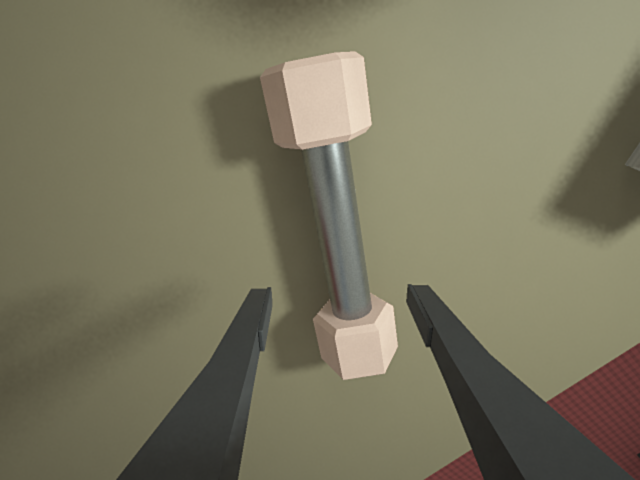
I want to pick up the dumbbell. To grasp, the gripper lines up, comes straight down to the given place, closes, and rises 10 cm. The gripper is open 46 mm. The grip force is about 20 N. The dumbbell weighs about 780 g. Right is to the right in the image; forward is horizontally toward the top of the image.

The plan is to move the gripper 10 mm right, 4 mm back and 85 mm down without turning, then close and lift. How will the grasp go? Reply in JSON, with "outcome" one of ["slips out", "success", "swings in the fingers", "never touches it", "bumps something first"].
{"outcome": "success"}

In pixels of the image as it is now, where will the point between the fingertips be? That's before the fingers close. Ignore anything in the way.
(346, 222)

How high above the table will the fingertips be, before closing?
16 mm
